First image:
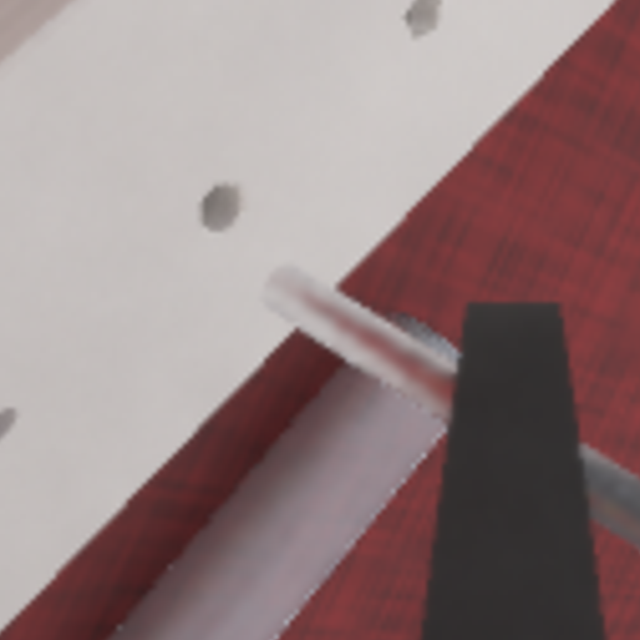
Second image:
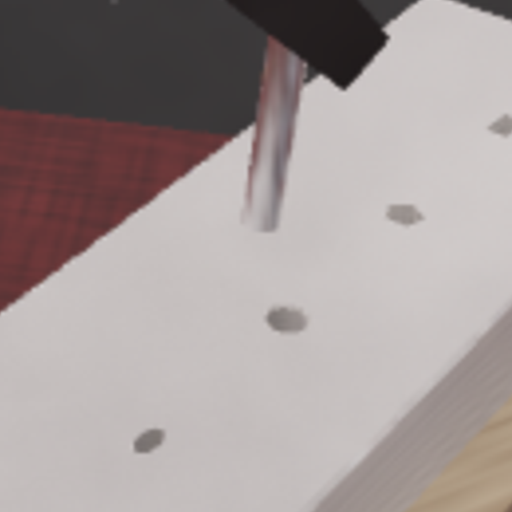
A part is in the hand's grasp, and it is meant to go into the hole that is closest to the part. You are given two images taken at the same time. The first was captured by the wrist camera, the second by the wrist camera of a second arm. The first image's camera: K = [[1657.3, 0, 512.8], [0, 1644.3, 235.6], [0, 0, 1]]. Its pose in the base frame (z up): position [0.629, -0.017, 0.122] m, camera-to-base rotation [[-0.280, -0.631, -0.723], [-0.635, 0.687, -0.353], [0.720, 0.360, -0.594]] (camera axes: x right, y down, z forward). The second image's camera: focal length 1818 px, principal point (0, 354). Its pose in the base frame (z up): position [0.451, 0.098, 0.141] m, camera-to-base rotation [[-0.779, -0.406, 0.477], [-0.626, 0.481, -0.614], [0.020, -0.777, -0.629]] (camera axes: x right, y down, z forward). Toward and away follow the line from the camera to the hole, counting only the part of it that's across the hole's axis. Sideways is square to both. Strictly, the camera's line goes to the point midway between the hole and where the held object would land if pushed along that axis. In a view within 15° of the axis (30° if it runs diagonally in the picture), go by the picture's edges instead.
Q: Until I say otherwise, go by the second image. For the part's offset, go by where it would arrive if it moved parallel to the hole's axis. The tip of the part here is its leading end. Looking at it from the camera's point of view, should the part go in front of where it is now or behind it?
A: behind

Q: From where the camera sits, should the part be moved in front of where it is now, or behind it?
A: behind

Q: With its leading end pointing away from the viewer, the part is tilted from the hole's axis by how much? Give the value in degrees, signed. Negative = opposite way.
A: 2

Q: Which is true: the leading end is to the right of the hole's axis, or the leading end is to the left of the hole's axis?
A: Left

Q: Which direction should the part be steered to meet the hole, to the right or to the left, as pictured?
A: It should be steered to the right.
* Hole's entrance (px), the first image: (223, 208)
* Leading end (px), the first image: (282, 287)
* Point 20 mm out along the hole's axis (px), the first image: (369, 291)
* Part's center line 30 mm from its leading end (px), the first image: (542, 452)
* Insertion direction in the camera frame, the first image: [-0.72, -0.36, 0.59]
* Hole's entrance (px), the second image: (287, 318)
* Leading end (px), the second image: (260, 221)
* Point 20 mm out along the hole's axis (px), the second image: (308, 175)
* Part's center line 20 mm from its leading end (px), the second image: (285, 66)
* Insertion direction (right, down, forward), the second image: [-0.02, 0.78, 0.63]
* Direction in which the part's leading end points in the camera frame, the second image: [-0.03, 0.76, 0.65]
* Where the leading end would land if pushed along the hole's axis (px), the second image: (246, 328)
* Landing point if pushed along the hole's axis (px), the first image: (175, 224)

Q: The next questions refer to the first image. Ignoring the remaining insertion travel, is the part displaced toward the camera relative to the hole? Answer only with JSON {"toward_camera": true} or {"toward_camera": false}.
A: {"toward_camera": true}

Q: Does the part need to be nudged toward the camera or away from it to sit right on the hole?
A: Away from it
